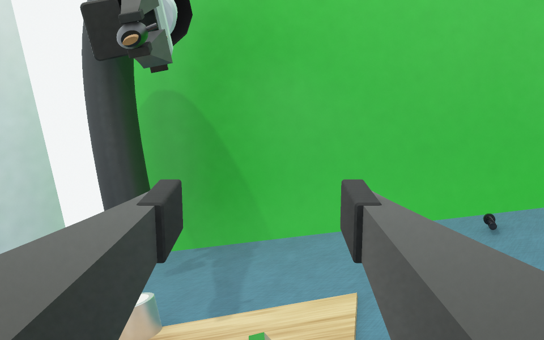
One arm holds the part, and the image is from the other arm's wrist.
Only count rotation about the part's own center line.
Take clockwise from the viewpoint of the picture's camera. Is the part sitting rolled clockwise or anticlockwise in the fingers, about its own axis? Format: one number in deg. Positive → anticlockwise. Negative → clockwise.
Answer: 11.3
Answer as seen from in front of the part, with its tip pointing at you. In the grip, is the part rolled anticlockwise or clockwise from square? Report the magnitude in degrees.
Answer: 11.3 deg anticlockwise
